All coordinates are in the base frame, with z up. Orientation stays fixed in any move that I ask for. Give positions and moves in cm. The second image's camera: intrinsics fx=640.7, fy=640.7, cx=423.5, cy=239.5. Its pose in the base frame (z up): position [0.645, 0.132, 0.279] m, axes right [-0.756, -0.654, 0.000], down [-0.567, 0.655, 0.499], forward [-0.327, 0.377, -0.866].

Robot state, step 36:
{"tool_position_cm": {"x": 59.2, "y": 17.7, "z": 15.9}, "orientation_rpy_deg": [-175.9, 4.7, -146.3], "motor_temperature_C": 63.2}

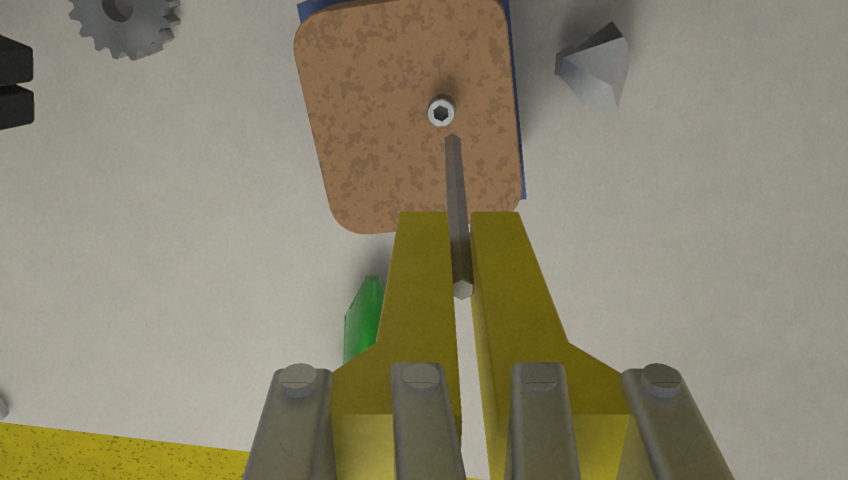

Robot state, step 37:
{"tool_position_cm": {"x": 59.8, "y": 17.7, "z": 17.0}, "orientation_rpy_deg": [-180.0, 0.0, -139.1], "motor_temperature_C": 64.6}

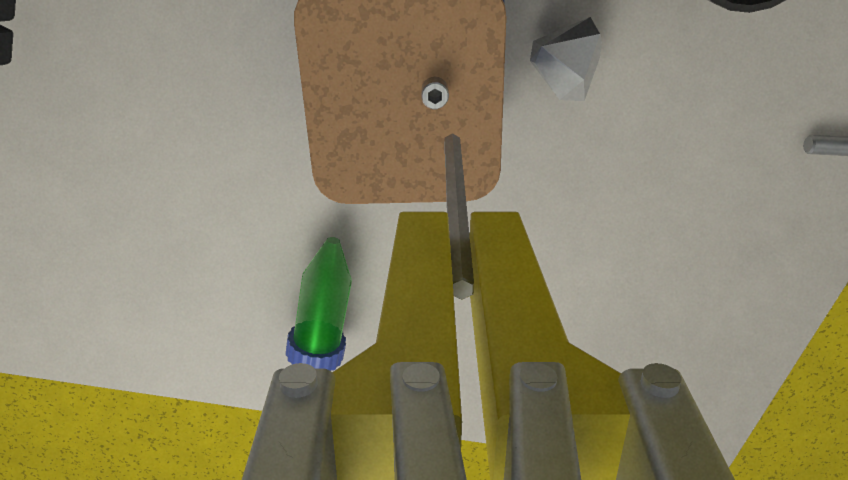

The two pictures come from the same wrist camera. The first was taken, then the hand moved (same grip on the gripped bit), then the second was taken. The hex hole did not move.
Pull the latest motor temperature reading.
64.6 C
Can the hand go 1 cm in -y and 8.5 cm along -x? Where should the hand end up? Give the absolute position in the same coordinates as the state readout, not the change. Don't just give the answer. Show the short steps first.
Now at {"x": 59.8, "y": 17.7, "z": 17.0}
Move by {"x": -8.5, "y": -1.0, "z": 0.0}
x: 59.8 - 8.5 = 51.3
y: 17.7 - 1.0 = 16.7
z: 17.0 + 0.0 = 17.0
Answer: {"x": 51.3, "y": 16.7, "z": 17.0}
